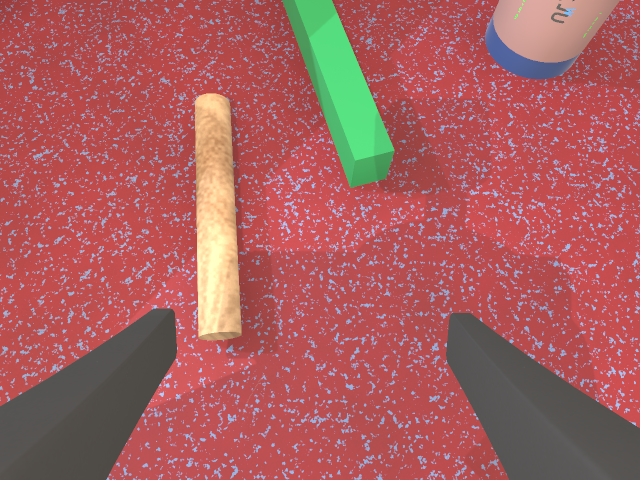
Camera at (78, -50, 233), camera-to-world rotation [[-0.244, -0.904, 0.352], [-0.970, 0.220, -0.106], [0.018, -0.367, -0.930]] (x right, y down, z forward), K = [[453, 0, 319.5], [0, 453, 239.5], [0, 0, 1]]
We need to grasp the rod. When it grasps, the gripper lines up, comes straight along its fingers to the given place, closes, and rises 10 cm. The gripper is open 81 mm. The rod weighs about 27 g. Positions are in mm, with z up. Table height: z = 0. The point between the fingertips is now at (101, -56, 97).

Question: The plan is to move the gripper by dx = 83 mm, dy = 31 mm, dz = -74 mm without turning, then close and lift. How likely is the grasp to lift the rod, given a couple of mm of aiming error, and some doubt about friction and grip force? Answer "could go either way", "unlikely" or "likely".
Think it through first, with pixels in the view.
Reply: Open fingertips: (132, 212) and (292, 215)
Their height above the table: 23 mm
Way in: clear.
The fingers overlap it by 2 mm from their tips.
They meet a corner or a slope.
That's too steep for friction to hold.
Answer: unlikely

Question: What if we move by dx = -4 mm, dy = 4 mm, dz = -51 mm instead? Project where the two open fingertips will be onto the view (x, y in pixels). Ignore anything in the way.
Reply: (201, 366) and (405, 369)

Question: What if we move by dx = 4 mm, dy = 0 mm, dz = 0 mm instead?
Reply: (174, 318) and (442, 322)

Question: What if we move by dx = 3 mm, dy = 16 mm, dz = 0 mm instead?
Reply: (119, 334) and (392, 338)

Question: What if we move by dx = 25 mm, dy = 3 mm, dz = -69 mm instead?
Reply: (204, 307) and (381, 310)

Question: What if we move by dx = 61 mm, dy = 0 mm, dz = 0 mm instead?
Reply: (152, 159) and (387, 164)

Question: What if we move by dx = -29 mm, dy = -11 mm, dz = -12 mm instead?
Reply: (236, 423) and (503, 426)
